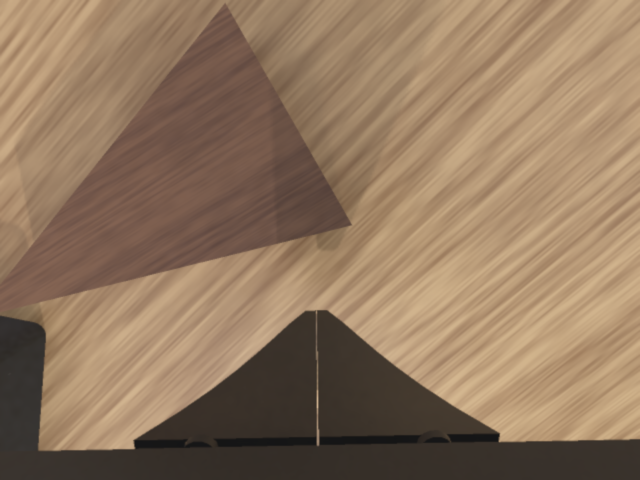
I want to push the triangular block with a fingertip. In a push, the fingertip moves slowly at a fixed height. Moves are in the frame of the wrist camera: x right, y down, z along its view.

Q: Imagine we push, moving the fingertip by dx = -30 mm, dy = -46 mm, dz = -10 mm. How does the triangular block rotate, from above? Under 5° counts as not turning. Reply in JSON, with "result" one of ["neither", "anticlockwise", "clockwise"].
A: {"result": "anticlockwise"}

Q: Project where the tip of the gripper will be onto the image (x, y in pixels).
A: (230, 195)
